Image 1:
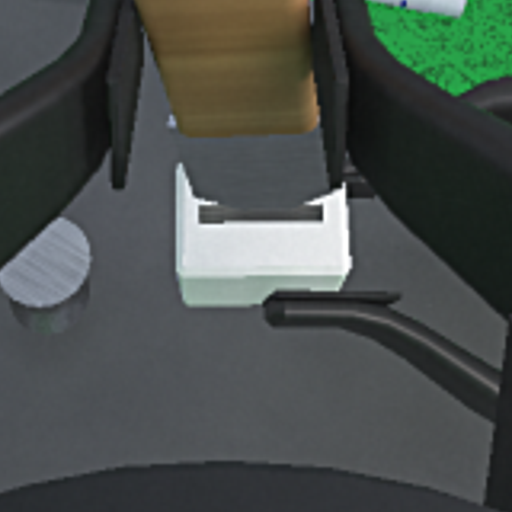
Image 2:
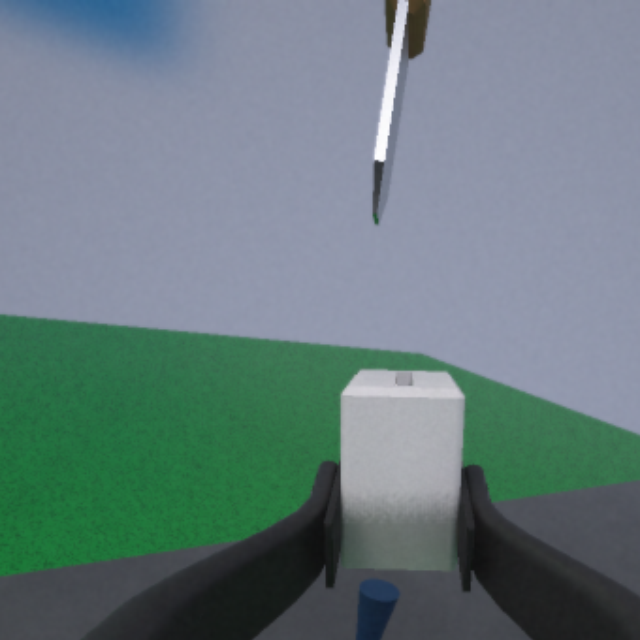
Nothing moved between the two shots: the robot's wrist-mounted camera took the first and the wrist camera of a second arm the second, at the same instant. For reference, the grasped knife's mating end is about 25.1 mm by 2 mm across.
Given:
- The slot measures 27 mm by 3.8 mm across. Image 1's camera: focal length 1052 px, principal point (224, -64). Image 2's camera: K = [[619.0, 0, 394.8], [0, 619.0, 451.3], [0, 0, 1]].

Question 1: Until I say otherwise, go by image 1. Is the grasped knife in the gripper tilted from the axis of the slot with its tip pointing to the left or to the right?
right

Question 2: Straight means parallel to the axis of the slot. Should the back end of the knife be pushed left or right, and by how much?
Right, 6°

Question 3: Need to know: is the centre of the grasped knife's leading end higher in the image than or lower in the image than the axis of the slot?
lower

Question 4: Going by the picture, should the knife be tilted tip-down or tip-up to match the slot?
tip-up
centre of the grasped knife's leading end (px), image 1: (267, 207)
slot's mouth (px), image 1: (260, 213)
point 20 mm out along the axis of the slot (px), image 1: (263, 189)
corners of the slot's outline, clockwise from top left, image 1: (198, 205), (322, 203), (323, 221), (198, 223)
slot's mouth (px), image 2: (404, 378)
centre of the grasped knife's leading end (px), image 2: (375, 219)
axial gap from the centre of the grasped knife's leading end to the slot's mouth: 33.8 mm
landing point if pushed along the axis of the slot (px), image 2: (373, 377)
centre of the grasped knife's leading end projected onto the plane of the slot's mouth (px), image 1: (263, 246)

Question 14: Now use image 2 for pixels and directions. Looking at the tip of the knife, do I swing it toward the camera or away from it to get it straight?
Away

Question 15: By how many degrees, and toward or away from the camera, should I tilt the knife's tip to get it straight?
6 degrees, away from the camera.
